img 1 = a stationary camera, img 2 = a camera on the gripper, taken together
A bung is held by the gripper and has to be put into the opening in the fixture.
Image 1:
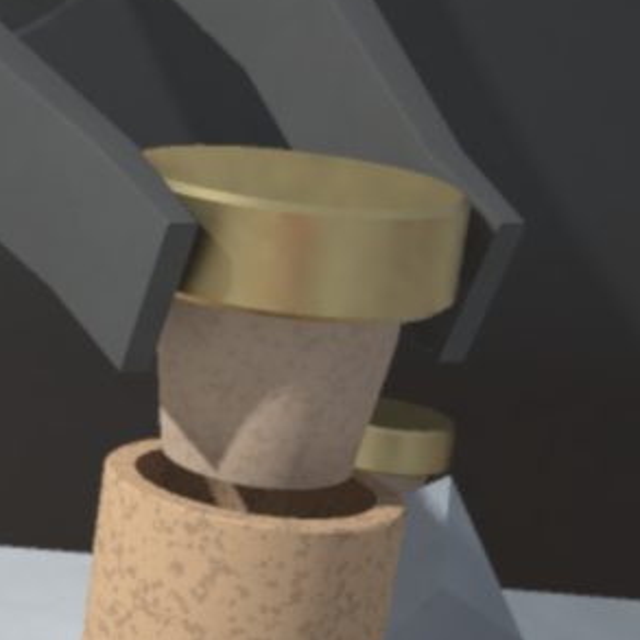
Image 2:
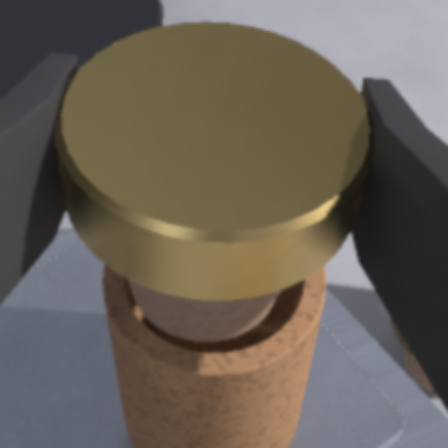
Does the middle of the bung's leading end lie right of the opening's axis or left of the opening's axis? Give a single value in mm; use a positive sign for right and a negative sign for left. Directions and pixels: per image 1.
-0.3
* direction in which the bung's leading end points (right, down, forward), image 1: [-0.08, 0.96, 0.28]
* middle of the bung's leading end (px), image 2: [204, 277]
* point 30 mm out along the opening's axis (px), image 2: [217, 155]
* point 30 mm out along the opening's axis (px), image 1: [289, 255]
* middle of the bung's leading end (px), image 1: [256, 456]
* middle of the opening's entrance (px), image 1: [254, 480]
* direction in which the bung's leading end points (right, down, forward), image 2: [-0.06, 0.68, 0.73]
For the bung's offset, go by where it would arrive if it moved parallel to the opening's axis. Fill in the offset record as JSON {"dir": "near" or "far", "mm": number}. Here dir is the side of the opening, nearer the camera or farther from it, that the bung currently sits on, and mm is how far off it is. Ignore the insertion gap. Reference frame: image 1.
{"dir": "far", "mm": 3.2}
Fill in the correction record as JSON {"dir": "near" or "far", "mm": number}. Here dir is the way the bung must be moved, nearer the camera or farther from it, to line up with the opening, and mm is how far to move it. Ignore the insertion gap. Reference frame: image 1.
{"dir": "near", "mm": 3.2}
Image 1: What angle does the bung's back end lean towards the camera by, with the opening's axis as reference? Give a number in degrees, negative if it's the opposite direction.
3
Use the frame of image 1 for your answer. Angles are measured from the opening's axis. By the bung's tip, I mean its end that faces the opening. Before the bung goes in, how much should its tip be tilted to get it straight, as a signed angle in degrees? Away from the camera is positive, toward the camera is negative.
-3°
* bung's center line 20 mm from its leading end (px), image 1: [276, 310]
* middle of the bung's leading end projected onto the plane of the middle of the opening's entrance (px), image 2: [204, 285]
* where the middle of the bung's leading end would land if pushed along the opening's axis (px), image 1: [253, 473]
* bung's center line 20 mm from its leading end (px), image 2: [210, 199]
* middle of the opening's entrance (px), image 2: [214, 272]
